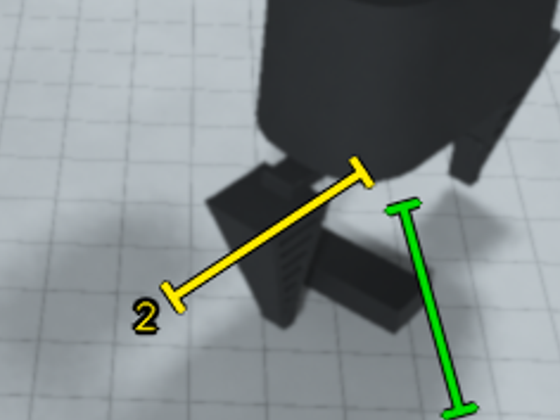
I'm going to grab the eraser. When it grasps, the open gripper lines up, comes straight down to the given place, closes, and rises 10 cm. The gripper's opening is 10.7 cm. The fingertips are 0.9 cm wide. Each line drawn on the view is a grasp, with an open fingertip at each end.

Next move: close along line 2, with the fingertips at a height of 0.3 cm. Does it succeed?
No
